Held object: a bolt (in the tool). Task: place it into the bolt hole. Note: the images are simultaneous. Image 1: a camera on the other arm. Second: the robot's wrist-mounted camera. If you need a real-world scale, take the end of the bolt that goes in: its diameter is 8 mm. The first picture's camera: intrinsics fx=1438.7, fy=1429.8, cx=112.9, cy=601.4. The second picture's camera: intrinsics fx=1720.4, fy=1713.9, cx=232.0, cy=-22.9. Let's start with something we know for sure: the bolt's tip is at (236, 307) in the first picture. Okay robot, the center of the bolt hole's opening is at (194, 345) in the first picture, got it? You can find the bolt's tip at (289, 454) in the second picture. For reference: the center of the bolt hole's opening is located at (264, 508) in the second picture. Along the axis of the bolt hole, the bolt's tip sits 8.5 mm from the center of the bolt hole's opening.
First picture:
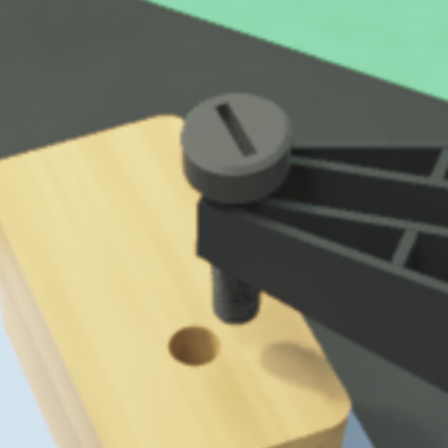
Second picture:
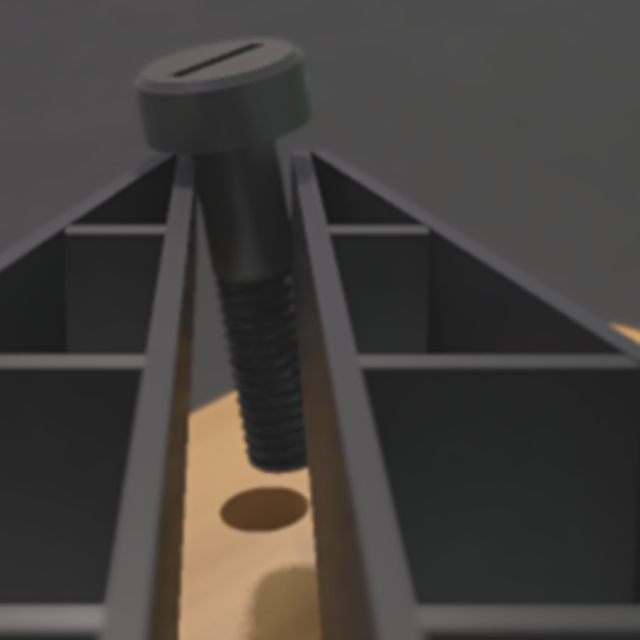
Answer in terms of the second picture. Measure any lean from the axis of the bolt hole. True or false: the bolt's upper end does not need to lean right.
false
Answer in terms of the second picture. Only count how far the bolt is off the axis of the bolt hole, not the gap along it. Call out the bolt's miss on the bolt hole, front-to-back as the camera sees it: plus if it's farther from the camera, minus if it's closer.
-5.9 mm
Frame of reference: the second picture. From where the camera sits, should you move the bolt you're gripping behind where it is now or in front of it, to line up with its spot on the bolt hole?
Behind
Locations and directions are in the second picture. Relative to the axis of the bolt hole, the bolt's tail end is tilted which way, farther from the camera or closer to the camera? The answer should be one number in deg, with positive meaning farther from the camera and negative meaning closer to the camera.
2
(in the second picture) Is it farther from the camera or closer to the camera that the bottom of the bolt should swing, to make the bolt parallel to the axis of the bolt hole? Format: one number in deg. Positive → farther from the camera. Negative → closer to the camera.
2
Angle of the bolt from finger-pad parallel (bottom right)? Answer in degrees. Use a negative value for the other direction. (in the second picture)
10
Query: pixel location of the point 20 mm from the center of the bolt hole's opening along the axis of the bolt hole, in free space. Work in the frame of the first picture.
(197, 260)
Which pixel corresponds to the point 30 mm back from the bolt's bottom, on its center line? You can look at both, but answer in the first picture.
(235, 172)
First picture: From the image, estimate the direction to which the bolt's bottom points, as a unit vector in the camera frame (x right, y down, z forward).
[0.08, 0.46, 0.89]
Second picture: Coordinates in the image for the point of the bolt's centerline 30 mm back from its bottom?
(233, 147)
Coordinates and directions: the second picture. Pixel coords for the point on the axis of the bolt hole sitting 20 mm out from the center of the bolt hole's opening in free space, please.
(243, 317)
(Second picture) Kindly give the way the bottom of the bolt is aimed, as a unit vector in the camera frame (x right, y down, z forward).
[0.17, 0.97, 0.18]
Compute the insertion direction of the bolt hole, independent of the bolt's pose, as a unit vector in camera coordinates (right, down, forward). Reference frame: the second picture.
[0.10, 0.97, 0.21]
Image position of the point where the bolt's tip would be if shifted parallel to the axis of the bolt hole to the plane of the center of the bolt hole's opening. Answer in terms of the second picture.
(298, 537)
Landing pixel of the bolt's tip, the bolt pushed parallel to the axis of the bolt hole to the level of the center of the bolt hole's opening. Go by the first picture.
(233, 342)
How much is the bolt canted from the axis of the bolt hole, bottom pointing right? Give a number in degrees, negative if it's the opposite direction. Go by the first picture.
3
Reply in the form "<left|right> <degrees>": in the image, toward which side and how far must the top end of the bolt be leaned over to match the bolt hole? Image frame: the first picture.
right 3
